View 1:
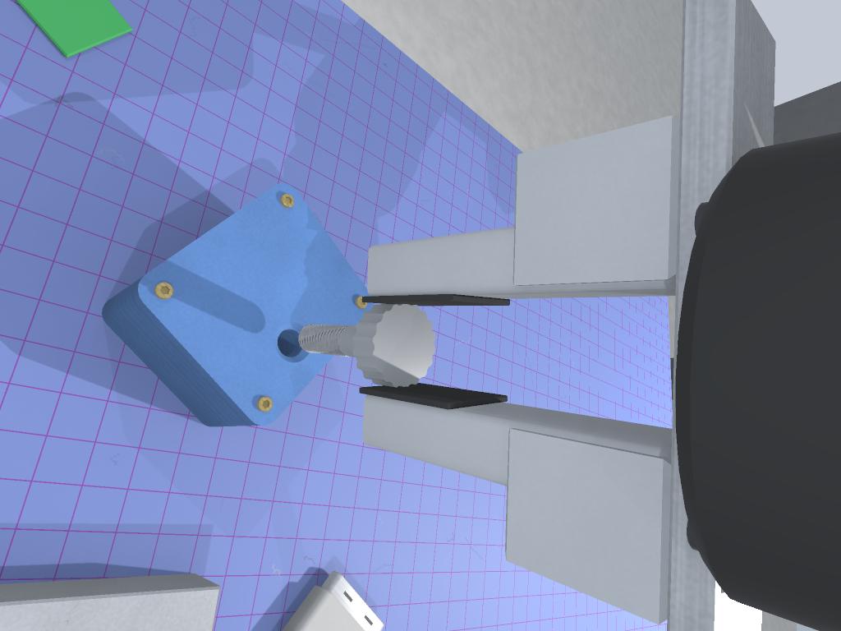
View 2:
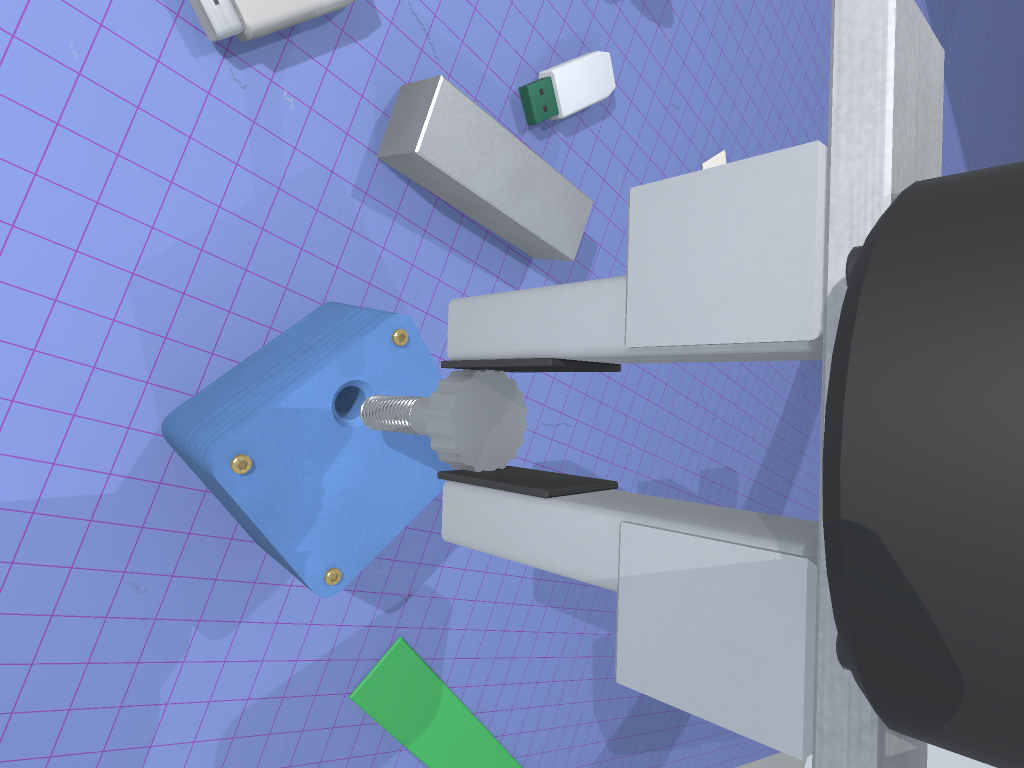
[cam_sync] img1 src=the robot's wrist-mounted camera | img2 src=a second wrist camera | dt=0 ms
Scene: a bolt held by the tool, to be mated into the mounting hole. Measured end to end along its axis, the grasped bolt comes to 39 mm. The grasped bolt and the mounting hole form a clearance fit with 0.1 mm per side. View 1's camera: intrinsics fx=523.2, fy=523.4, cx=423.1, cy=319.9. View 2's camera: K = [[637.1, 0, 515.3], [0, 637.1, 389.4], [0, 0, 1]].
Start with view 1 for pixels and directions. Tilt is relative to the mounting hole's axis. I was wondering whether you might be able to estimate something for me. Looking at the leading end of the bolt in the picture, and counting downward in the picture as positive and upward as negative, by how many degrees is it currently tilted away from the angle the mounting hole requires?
-10°
